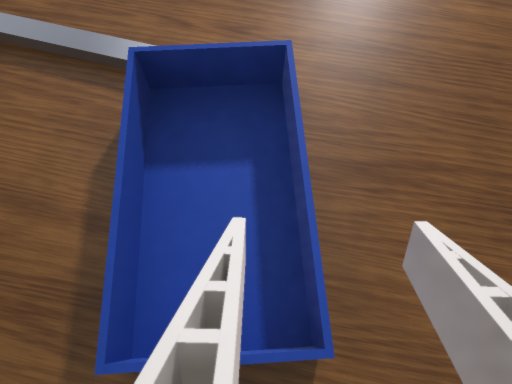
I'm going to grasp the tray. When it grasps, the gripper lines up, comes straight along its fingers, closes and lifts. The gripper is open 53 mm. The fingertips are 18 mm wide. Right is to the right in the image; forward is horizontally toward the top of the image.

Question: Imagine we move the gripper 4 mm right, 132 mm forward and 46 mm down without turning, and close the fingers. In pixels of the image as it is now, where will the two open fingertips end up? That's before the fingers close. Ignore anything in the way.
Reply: (255, 44) and (344, 46)

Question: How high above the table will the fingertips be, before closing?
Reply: 59 mm

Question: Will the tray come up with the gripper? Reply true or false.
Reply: false

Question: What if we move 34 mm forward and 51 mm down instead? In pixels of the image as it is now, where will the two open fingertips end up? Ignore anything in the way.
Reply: (248, 200) and (354, 202)

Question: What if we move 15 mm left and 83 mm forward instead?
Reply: (211, 47) and (338, 49)

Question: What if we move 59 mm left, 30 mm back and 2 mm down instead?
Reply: (45, 342) and (224, 346)

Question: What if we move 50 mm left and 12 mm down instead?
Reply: (106, 249) and (254, 252)
